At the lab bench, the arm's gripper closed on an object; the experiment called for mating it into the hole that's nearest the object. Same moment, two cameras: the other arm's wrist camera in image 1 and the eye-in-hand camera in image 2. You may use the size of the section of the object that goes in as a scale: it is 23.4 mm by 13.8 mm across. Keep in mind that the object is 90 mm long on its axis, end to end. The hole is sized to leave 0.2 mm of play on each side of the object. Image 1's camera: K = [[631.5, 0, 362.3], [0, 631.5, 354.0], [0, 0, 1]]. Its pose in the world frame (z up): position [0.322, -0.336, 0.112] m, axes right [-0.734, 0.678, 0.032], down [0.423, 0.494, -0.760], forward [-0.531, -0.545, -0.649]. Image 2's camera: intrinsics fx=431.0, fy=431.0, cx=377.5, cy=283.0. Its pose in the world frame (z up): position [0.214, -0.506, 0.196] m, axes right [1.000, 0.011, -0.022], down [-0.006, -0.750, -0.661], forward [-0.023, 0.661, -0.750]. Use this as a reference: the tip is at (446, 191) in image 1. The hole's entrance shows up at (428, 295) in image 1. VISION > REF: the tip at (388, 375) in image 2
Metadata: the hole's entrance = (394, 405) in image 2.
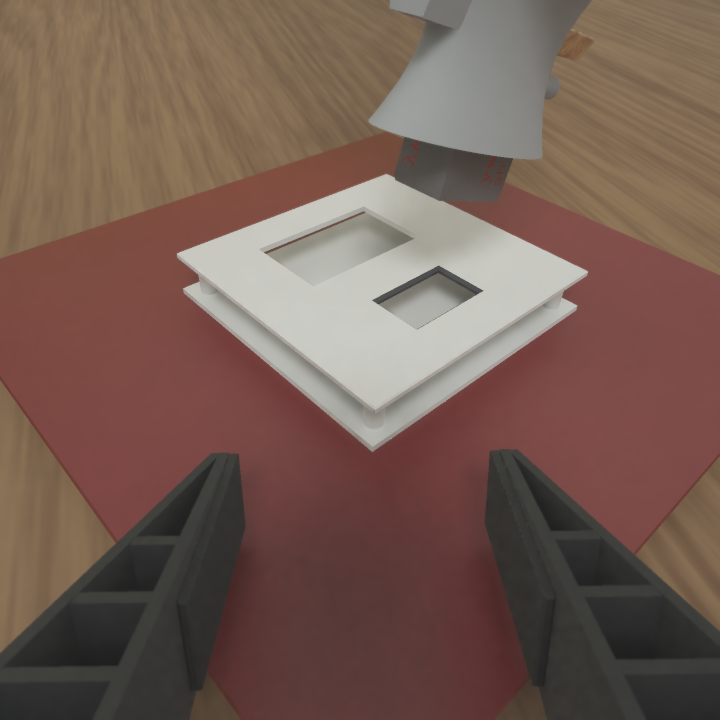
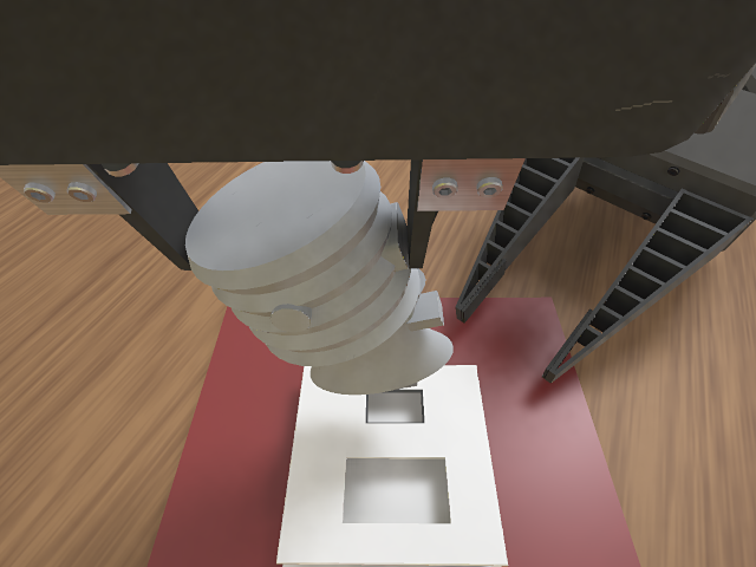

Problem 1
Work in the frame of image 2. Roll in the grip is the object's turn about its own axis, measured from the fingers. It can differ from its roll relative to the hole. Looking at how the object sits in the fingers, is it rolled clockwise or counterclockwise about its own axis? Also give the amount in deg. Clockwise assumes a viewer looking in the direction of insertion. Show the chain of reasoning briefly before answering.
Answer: Across its tip, its midline runs from (362, 379) to (415, 370)
Square in the fingers, that would run from (362, 379) to (415, 370)
So it's rolled about 0°
Answer: 0°

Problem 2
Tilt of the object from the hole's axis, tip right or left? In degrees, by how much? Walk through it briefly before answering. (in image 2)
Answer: Tip at (388, 375)
50 mm back along its center line: (337, 299)
If it were straight, that would be at (387, 292)
The difference has a component of 50.8 px left
At about 3.25 px/mm, that's 50.8 / 3.25 = 15.6 mm
Its tail end leans asin(15.6 / 50) = 18° that way, so its tip points right
Answer: Right, 18°

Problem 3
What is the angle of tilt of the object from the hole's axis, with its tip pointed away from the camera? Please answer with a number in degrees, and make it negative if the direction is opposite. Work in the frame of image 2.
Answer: 1

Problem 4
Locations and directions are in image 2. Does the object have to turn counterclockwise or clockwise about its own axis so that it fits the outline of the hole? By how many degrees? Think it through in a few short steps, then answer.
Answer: Across its tip, its midline runs from (362, 379) to (415, 370)
Matched to the hole, that would run from (362, 379) to (415, 370)
So it's rolled about 0°
Answer: 0°

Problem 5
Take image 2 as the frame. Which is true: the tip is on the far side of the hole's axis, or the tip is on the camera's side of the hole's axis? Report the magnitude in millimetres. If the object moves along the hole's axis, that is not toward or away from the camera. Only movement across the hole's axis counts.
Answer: Camera's side, 0.6 mm

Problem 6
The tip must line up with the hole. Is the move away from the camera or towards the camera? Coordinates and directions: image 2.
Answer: Away

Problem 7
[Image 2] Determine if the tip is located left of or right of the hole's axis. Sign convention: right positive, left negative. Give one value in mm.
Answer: -2.7

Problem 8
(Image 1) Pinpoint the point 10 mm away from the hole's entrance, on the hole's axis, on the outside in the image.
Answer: (432, 262)

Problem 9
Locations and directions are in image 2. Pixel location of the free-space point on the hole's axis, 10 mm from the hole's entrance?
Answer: (394, 395)

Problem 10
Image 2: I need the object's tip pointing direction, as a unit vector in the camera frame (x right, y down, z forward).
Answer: [0.33, 0.62, 0.71]

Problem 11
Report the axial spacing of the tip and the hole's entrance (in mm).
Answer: 27.9 mm

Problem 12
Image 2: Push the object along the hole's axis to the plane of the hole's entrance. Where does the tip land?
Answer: (388, 407)

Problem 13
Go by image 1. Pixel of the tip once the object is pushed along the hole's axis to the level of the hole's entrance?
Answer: (433, 290)

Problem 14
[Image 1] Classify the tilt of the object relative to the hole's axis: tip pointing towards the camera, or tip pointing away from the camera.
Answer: Towards

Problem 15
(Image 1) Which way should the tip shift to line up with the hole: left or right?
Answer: Left

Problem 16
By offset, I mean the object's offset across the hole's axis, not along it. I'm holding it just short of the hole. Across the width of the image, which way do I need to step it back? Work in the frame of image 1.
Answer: To the left.
